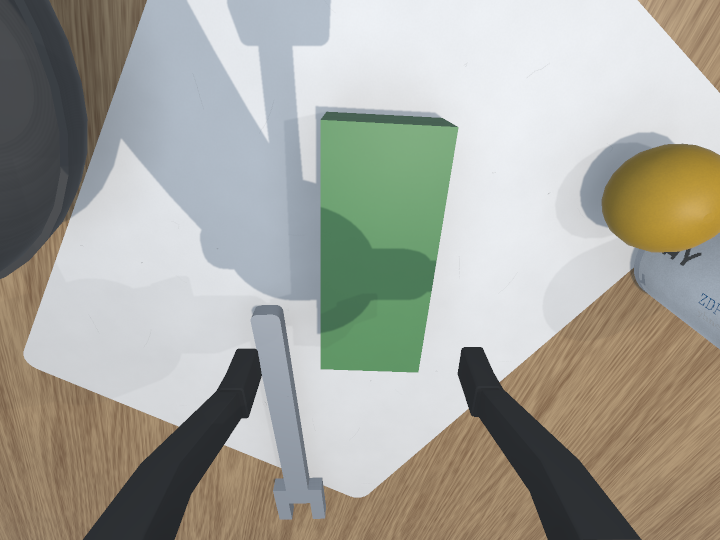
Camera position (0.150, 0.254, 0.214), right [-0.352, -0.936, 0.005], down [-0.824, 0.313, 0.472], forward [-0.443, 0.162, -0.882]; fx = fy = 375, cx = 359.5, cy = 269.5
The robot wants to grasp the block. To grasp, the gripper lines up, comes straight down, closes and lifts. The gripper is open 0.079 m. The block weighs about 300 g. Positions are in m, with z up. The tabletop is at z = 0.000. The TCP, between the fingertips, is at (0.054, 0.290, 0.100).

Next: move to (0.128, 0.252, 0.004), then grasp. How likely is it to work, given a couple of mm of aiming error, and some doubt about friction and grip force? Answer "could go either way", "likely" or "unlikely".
could go either way

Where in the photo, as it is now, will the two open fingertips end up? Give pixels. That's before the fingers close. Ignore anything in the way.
(299, 113) and (452, 112)
